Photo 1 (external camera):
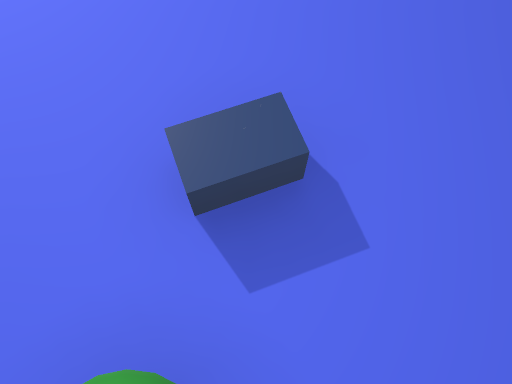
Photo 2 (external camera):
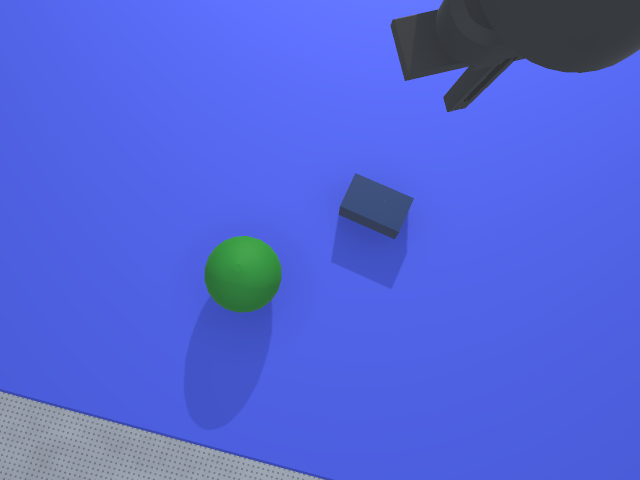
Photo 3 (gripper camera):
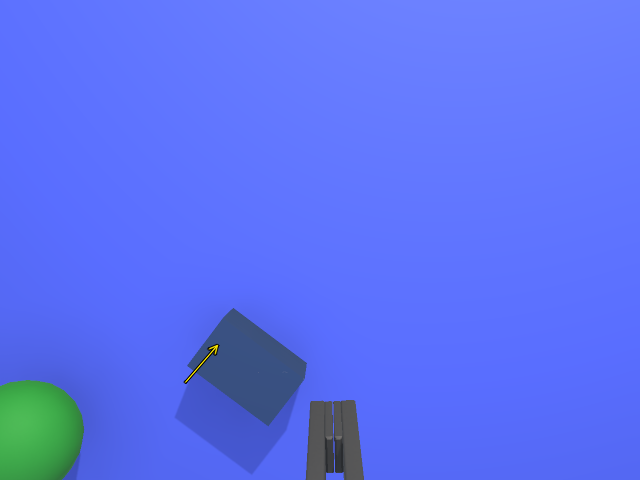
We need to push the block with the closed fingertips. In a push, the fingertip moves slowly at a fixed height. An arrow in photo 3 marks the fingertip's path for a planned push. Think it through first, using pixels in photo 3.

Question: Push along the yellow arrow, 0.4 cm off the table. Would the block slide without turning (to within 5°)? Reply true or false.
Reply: Center of mass: [249, 364]
Path: [185, 382] to [217, 345]
Looking along the push, its line passes 1.8 cm left of the center of mass.
Pushing on the left turns it clockwise.
Answer: false
